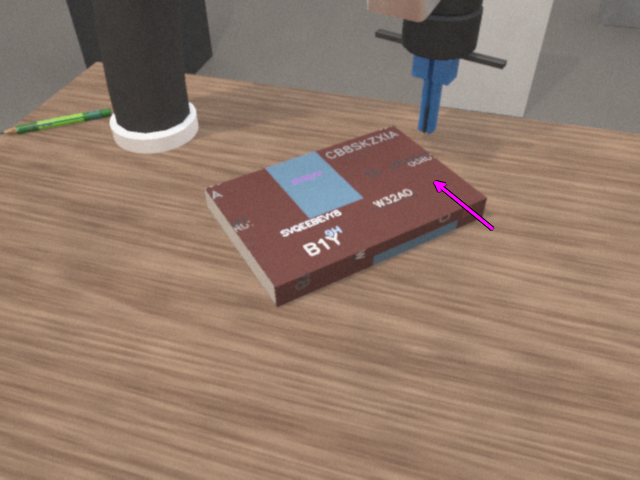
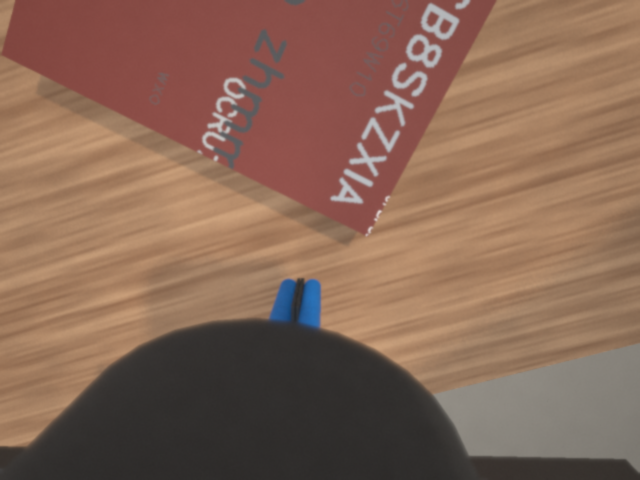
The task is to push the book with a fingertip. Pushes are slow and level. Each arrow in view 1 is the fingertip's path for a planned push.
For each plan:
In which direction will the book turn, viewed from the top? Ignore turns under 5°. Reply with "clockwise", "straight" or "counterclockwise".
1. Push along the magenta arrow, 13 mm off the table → counterclockwise
